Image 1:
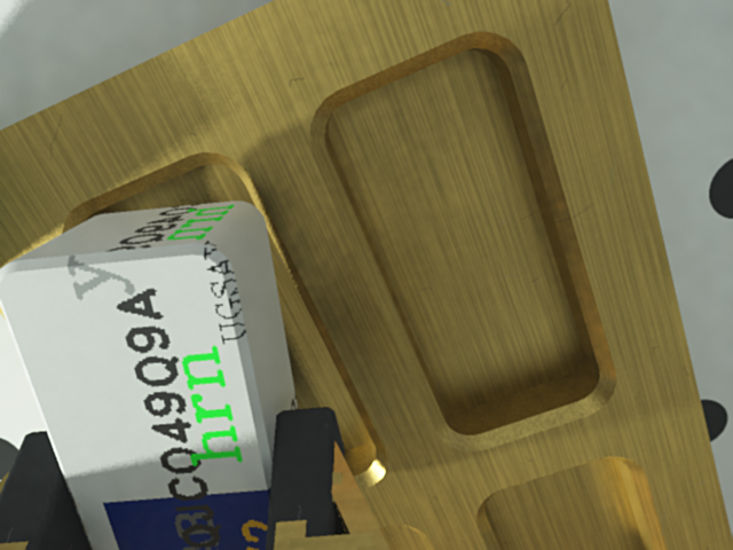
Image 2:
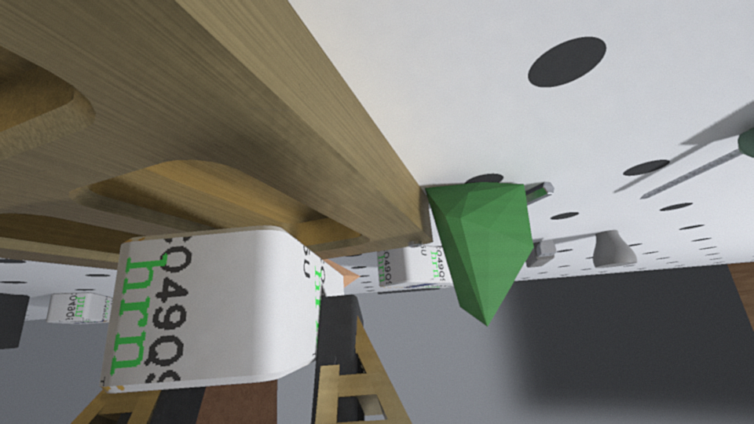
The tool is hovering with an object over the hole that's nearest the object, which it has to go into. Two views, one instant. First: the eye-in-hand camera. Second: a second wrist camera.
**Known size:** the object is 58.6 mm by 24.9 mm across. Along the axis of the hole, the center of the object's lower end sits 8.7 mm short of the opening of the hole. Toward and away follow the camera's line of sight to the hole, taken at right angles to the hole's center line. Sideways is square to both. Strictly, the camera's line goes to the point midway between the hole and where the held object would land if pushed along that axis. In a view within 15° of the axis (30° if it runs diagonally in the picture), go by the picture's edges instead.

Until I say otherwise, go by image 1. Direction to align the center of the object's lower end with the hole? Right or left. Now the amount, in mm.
right, 1.3 mm
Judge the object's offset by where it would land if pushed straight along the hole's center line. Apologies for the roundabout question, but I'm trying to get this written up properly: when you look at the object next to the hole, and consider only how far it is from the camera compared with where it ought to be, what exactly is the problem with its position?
It's too far from the camera
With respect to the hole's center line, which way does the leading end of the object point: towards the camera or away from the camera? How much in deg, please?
0 degrees
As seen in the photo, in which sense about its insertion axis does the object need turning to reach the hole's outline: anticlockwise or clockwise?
anticlockwise
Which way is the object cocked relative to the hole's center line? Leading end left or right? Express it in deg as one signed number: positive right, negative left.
0
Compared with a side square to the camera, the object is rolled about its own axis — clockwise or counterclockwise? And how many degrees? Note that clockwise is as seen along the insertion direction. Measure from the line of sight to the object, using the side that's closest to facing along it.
counterclockwise, 32 degrees
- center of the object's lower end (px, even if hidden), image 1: (214, 393)
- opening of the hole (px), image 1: (238, 361)
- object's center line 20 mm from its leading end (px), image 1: (170, 487)
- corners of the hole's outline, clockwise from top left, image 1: (62, 227), (226, 155), (385, 473), (247, 519)
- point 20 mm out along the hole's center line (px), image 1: (204, 437)
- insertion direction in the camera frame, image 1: [0.00, -0.36, 0.93]
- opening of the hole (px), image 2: (263, 226)
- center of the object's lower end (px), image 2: (269, 262)
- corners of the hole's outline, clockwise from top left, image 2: (69, 198), (202, 160), (368, 242), (289, 254)
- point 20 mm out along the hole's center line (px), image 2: (261, 316)
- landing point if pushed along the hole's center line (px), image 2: (270, 225)
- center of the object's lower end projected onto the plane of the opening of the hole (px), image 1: (228, 364)
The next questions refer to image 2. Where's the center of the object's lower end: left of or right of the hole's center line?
right
